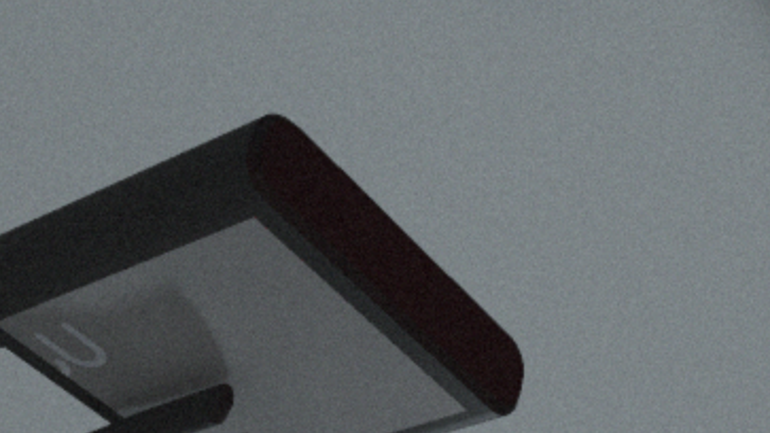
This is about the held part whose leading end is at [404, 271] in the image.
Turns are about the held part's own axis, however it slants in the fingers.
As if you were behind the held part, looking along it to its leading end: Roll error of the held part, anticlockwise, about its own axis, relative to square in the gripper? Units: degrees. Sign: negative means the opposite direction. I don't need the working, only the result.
19.3
